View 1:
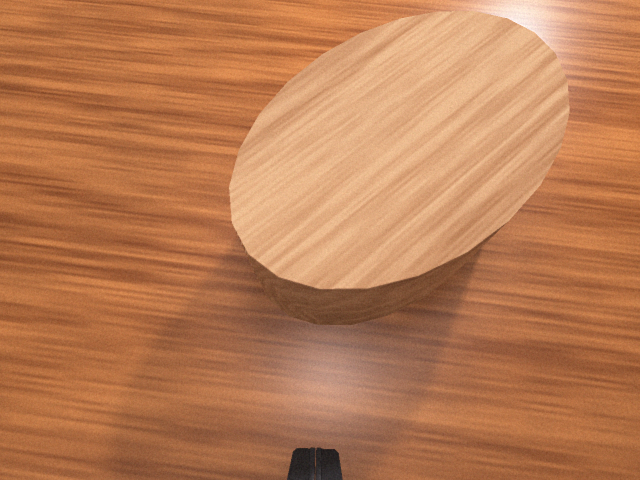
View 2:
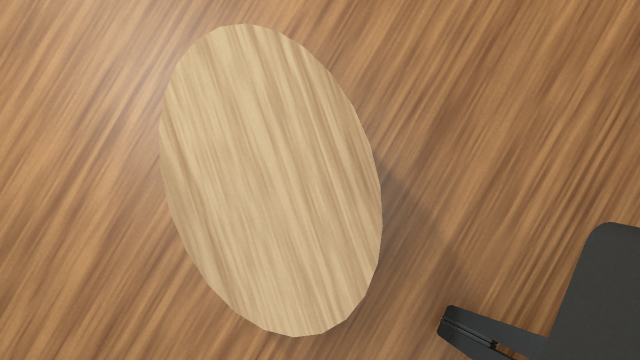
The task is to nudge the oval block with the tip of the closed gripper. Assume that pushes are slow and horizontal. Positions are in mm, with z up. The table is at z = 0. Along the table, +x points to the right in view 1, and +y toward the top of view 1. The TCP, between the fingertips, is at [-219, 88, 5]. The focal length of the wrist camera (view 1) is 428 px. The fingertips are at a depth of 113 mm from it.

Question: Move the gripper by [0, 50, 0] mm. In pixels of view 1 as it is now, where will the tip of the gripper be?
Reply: [315, 273]

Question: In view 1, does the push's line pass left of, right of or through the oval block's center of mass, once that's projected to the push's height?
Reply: Left of it

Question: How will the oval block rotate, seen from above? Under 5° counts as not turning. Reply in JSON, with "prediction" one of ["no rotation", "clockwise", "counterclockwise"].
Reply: {"prediction": "clockwise"}
